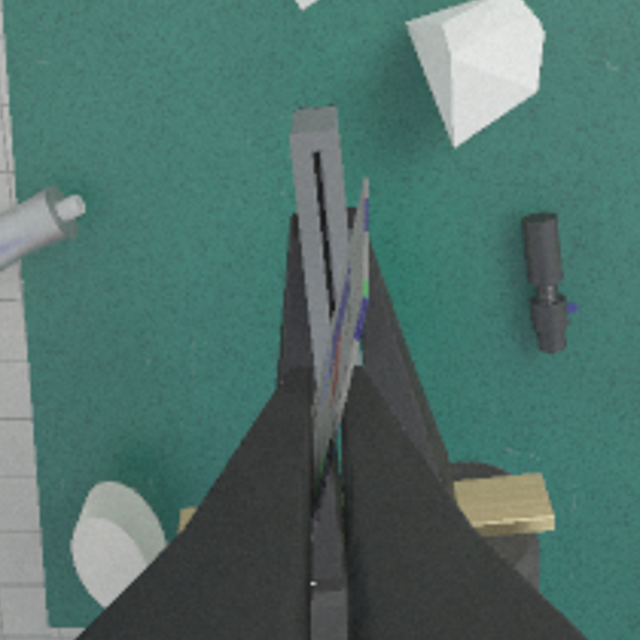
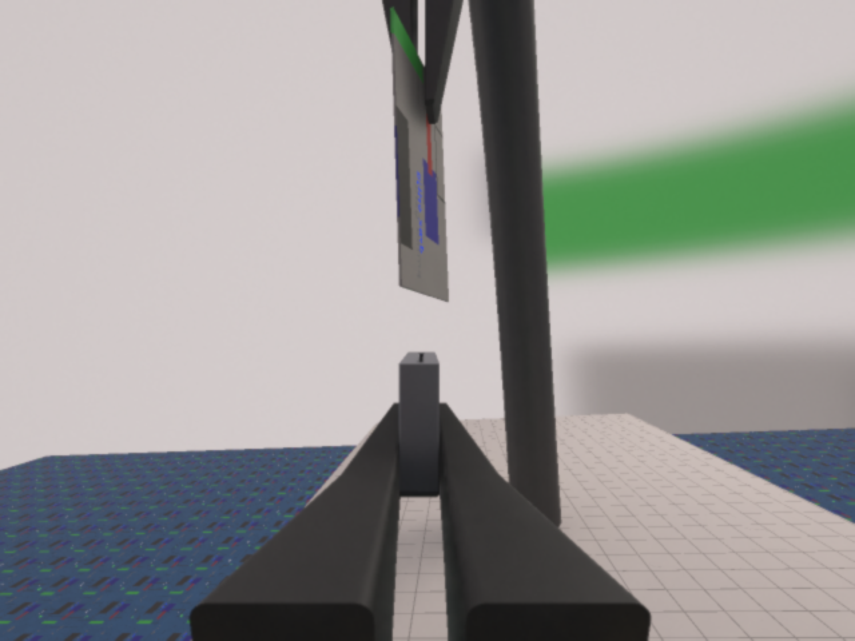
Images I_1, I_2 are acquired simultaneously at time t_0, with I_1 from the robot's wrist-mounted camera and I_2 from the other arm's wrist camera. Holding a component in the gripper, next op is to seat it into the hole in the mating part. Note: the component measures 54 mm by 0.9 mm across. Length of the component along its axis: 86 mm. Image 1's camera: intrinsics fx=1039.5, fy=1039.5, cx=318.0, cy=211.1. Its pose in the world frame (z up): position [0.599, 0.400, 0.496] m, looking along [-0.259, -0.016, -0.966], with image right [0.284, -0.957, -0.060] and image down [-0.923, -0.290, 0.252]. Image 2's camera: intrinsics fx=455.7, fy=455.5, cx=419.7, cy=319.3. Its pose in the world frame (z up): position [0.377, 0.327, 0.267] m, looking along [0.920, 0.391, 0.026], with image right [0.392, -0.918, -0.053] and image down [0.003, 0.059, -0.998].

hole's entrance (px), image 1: (327, 264)
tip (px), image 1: (339, 296)
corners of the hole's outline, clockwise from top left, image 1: (312, 156), (319, 155), (341, 367), (335, 367)
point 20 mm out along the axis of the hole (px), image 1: (327, 291)
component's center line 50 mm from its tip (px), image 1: (332, 381)
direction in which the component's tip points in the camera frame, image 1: [0.05, -0.22, 0.98]
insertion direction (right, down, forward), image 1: [0.00, -0.25, 0.97]
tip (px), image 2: (428, 295)
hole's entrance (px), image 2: (420, 356)
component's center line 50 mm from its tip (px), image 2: (423, 156)
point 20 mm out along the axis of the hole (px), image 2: (420, 299)
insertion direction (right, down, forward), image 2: [0.00, 1.00, -0.02]
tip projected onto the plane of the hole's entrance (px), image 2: (427, 356)
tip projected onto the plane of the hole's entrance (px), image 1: (338, 266)
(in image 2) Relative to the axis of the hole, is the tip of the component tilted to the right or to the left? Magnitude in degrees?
right, 2°
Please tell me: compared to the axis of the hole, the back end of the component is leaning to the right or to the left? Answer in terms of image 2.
left
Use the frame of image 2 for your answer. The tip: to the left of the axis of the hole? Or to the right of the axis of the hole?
right
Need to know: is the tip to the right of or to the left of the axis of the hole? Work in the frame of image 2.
right
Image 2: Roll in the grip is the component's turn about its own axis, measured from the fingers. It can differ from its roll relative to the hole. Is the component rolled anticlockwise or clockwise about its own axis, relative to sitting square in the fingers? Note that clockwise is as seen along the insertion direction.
clockwise
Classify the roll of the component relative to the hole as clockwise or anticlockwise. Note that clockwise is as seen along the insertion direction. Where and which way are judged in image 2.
clockwise
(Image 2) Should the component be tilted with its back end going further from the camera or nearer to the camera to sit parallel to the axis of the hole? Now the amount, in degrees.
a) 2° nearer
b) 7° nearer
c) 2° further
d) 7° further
a
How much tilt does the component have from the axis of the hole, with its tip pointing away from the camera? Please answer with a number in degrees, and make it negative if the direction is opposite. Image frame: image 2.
-2
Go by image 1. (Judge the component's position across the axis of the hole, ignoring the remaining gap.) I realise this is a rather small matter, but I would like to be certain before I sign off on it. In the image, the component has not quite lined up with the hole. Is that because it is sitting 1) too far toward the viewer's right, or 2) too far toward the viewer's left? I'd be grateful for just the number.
1
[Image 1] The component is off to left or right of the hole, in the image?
Right
